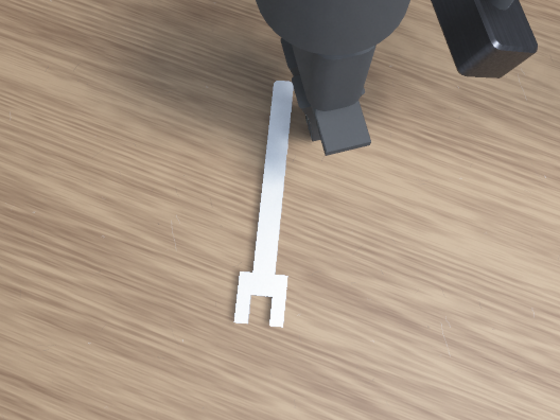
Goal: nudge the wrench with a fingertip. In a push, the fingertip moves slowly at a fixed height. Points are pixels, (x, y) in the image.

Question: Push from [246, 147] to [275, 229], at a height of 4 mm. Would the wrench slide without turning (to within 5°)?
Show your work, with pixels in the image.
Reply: In the image, it goes mostly down.
The center of mass is at [271, 208].
The push's line passes through the center of mass.
Pushing down, through the center of mass, slides it with almost no turn.
Answer: Yes
